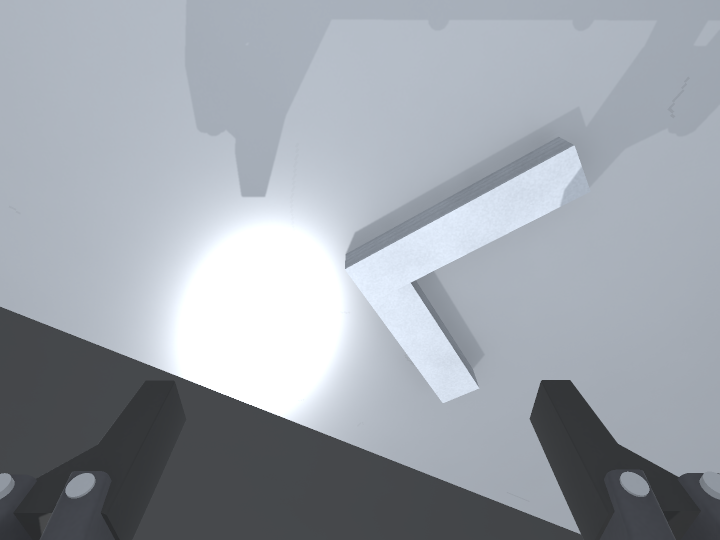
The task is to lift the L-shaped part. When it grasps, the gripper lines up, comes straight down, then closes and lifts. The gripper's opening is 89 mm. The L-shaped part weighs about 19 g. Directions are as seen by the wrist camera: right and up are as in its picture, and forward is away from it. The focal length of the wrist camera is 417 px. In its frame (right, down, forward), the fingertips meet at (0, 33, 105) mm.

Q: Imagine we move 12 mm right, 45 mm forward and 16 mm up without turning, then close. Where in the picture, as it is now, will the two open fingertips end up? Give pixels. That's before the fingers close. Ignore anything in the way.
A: (267, 318) and (514, 318)

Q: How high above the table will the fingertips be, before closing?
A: 6 mm

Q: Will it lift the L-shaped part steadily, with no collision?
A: Yes.
